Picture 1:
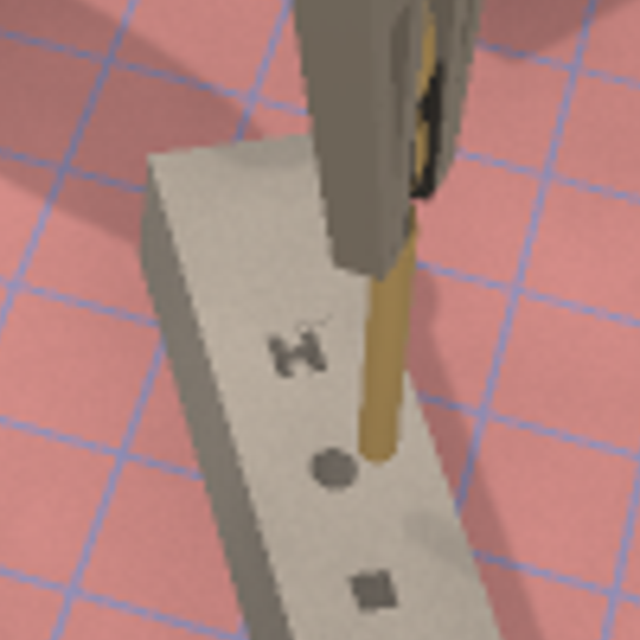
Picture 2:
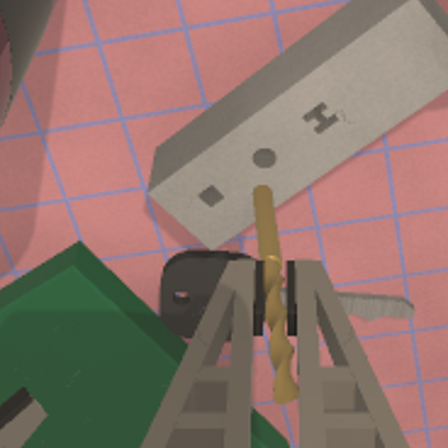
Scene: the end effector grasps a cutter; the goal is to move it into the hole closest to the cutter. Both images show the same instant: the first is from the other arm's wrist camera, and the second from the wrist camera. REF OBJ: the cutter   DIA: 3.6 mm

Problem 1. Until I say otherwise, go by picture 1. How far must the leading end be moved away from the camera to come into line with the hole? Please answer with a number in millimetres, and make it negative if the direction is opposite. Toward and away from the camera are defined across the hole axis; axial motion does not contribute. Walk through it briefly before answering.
Picture 1: leading end at (377, 450), hole at (333, 468)
Picture 2: leading end at (262, 192), hole at (264, 158)
Let g be the gap along the axis, d the offset away from picture 1's camera, and s the offset to the right in picture 1
s ≈ 3.3 mm
In picture 1 it looks 2.5 mm out along the axis: 0.57 g + 0.82 d - 0.01 s = 2.5
In picture 2 it looks -0.4 mm across the axis (right is positive): 0.98 d + 0.21 s = -0.4
Solving: g = 6.0 mm, d = -1.1 mm
=> 1.1
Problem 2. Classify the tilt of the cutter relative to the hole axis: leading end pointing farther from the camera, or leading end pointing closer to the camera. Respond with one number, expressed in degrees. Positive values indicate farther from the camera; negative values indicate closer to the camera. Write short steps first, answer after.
If it were straight, the cutter would be seen about 35° from end-on
It's seen about 41° from end-on
Its tail end leans 41 - 35 = 6° farther from the camera, so its leading end points closer to the camera
=> -6
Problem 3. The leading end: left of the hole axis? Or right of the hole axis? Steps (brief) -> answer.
Leading end at (377, 450), hole at (333, 468)
Gap along the axis ≈ 6.0 mm
Pushed straight in, it lands at (366, 487)
Its miss has a component of 36.3 px right
Scale that way ≈ 10.93 px/mm
Offset = 36.3 / 10.93 = 3.3 mm
=> right
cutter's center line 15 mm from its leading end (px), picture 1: (386, 333)
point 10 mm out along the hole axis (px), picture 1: (350, 406)
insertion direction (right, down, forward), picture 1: [-0.05, 0.49, 0.87]
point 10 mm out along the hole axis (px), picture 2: (264, 189)
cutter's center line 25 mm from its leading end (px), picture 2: (271, 263)
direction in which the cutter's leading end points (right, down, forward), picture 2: [-0.07, -0.42, 0.90]
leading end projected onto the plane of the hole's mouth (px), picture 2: (262, 173)
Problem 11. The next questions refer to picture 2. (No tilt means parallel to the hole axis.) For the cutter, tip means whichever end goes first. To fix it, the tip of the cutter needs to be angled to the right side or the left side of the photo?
It needs to be angled to the right side.
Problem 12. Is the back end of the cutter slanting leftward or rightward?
It slants rightward.
